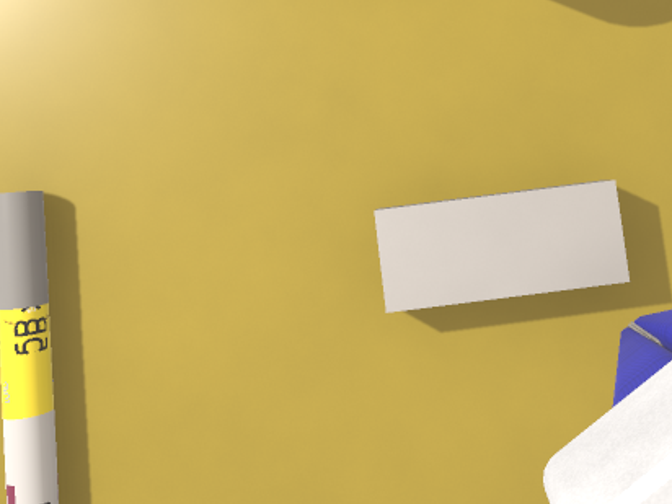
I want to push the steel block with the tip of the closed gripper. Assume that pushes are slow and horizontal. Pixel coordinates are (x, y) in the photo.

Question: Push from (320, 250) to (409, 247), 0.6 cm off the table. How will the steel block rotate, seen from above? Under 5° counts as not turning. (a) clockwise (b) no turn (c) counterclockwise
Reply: b
